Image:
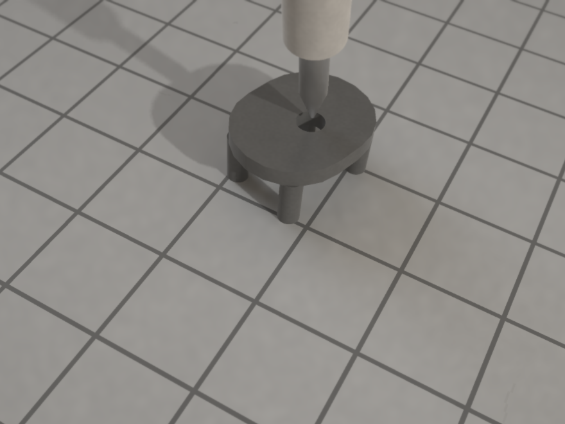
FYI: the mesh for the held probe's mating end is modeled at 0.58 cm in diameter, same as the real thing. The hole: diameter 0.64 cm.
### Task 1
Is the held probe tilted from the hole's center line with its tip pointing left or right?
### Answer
Right
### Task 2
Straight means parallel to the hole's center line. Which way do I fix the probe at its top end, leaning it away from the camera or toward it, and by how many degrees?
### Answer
Away from the camera, 13°
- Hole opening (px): (310, 121)
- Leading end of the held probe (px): (312, 116)
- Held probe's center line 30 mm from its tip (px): (315, 12)
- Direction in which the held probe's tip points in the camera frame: [0.04, 0.41, 0.91]
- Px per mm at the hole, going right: 4.7
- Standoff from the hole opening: 1.4 mm
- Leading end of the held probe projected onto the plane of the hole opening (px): (311, 121)
